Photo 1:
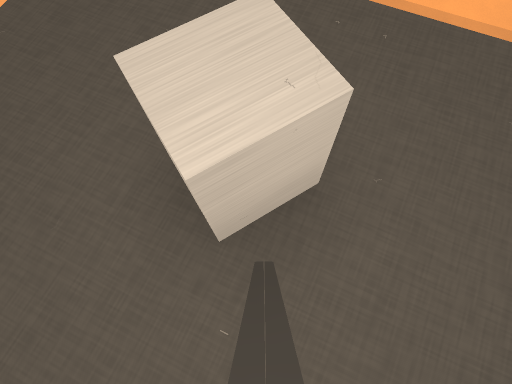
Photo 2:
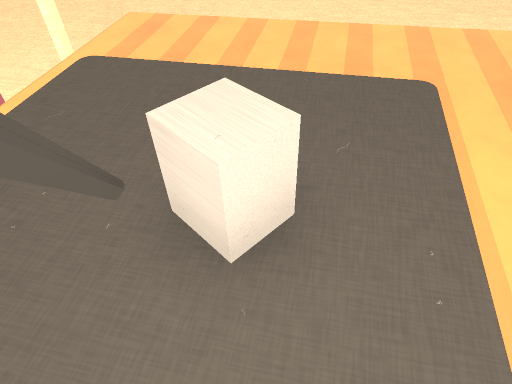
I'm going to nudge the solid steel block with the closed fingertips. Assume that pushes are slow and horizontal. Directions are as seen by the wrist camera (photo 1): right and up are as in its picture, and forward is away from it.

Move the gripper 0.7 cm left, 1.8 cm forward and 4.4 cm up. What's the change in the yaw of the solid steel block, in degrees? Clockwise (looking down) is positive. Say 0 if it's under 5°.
0

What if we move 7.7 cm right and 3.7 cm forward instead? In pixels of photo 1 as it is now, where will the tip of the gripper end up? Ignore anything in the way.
[451, 248]

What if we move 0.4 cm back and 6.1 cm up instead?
[264, 60]
